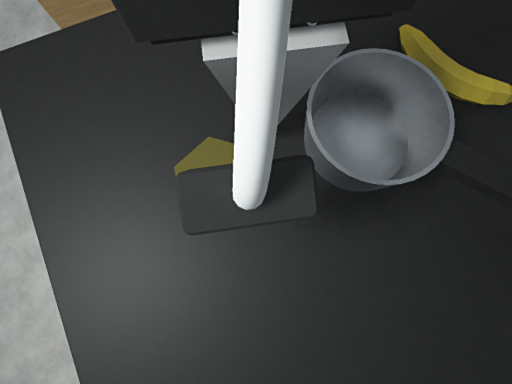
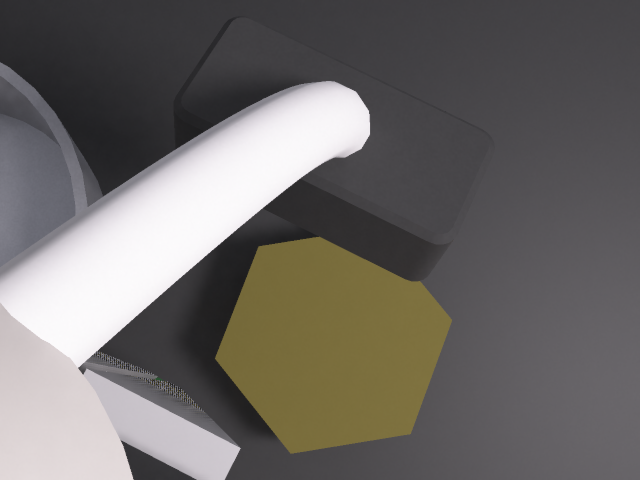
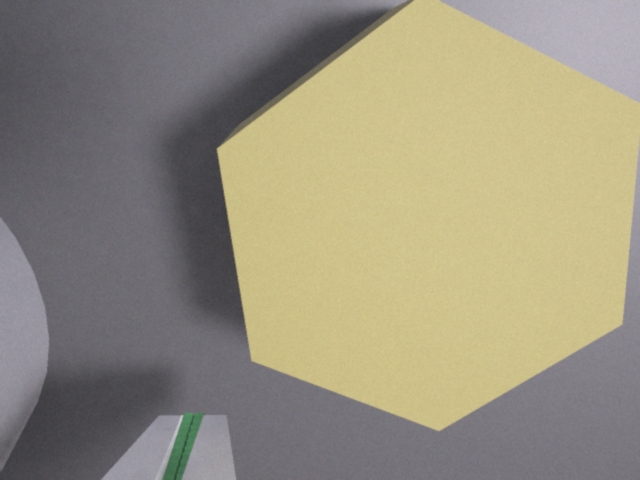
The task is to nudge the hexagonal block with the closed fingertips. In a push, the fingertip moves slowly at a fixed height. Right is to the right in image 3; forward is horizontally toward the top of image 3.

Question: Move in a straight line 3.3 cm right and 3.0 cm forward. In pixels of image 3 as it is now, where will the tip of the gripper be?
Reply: [366, 287]

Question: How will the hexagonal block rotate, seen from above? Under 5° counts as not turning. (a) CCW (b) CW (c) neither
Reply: c
